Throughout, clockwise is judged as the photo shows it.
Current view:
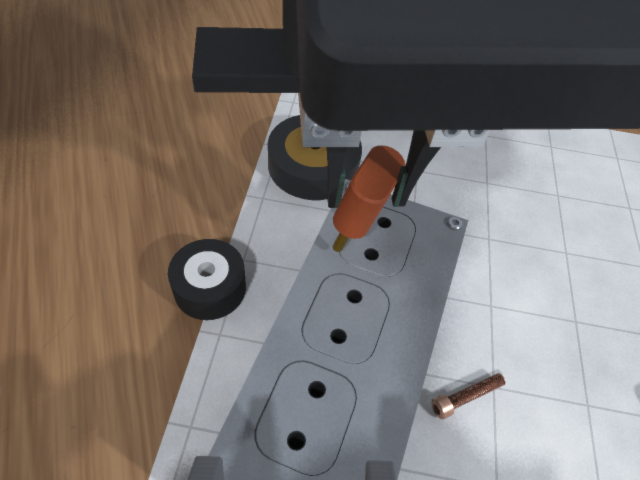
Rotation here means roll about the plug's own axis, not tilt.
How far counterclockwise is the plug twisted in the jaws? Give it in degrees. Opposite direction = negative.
-30
